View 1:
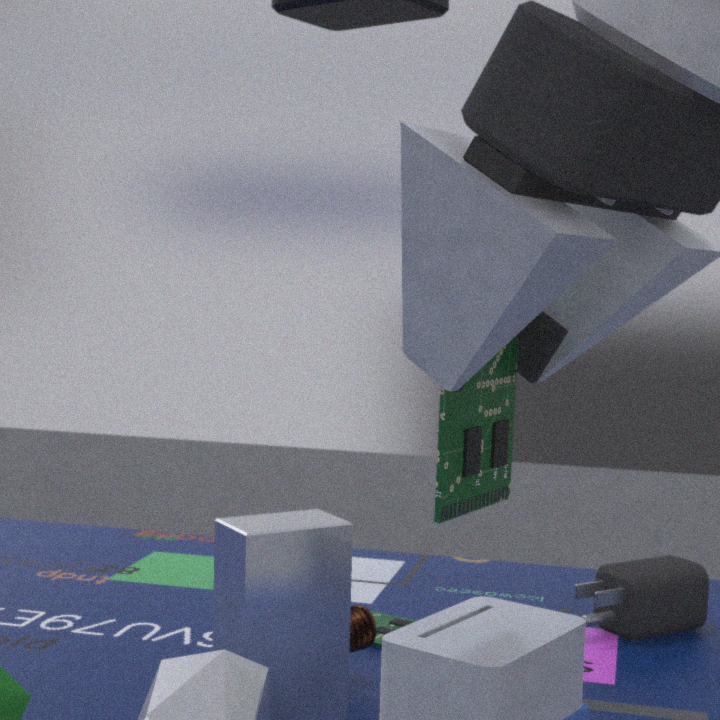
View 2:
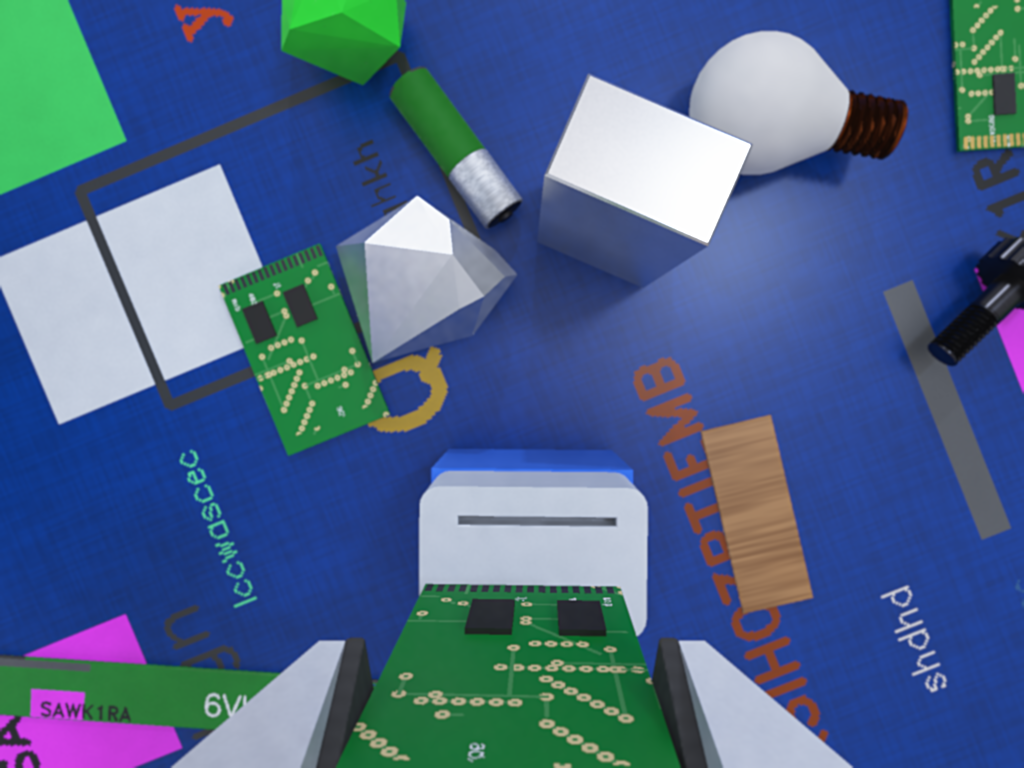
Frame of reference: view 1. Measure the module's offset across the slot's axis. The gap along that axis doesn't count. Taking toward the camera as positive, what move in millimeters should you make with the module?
-6 mm
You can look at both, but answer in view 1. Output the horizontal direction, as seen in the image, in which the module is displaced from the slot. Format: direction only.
right
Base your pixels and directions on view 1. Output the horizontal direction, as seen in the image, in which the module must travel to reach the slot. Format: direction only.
left
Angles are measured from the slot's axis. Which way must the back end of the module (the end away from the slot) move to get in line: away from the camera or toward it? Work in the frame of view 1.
Away from the camera
